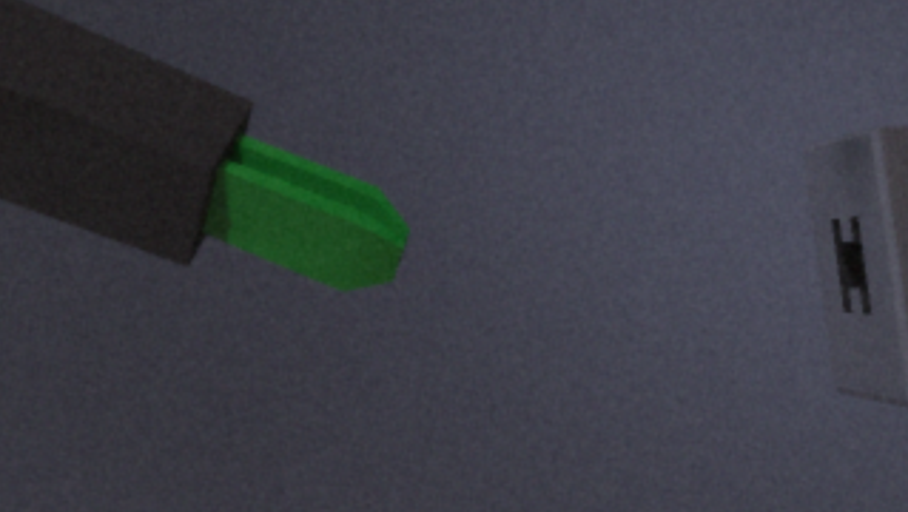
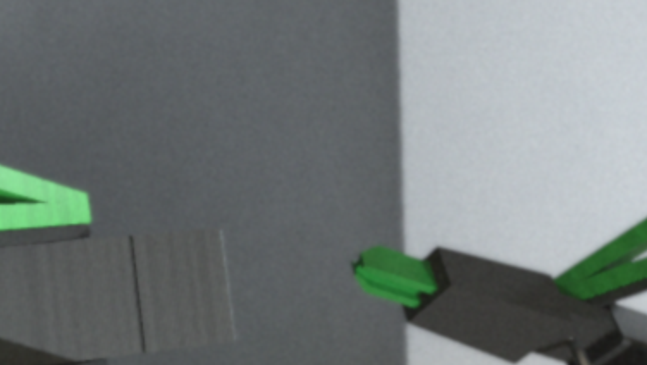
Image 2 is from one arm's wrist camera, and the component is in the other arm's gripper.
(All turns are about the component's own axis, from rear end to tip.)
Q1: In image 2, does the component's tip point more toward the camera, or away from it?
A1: Toward
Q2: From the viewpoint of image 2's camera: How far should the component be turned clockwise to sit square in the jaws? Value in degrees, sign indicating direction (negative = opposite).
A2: 17
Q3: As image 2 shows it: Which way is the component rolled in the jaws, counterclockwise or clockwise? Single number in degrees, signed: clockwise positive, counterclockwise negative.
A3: -17
